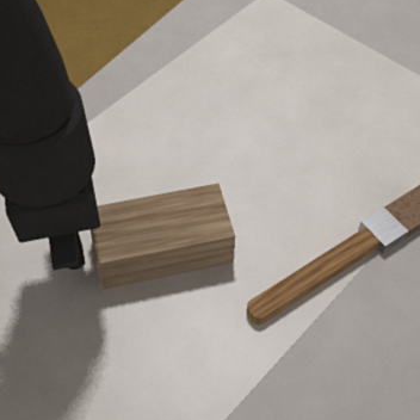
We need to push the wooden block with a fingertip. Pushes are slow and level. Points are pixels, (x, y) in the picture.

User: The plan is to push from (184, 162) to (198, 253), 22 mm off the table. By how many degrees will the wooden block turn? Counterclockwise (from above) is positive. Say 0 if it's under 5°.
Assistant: -50
